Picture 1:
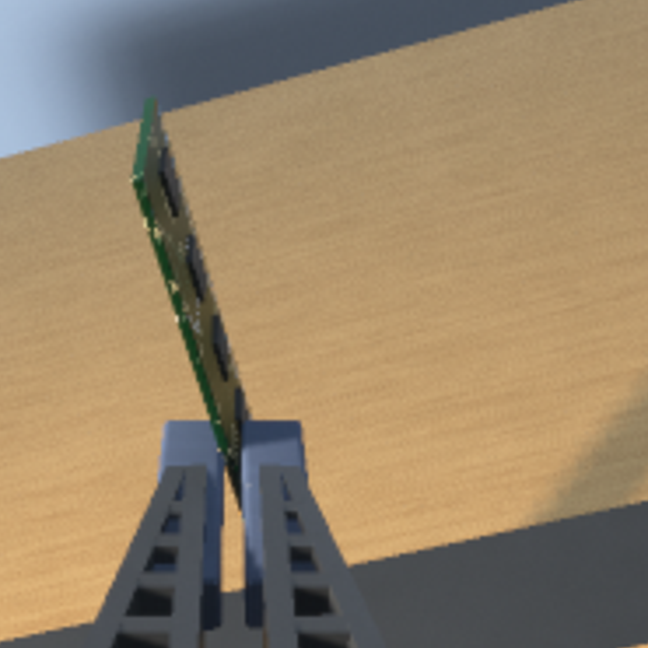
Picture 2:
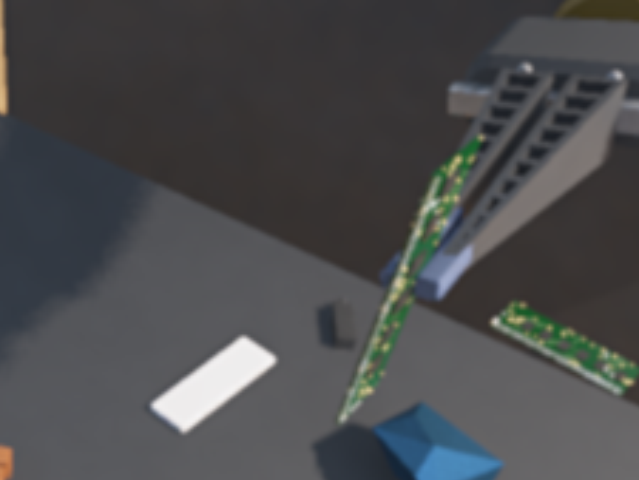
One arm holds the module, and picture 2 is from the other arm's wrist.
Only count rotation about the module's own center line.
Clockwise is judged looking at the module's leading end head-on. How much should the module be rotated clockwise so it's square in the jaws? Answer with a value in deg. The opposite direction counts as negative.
-14
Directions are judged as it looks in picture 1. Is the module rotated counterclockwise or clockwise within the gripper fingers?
counterclockwise
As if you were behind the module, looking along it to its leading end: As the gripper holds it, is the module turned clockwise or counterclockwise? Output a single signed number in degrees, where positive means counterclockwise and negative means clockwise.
14
